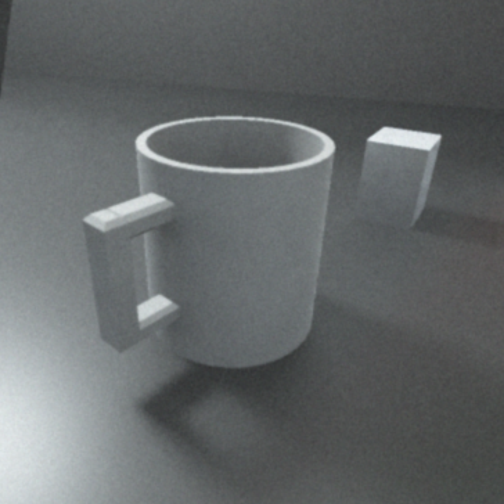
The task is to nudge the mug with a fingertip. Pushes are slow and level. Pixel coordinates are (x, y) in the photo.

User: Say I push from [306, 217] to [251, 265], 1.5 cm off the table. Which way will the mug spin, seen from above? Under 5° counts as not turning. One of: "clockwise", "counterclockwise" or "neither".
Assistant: neither
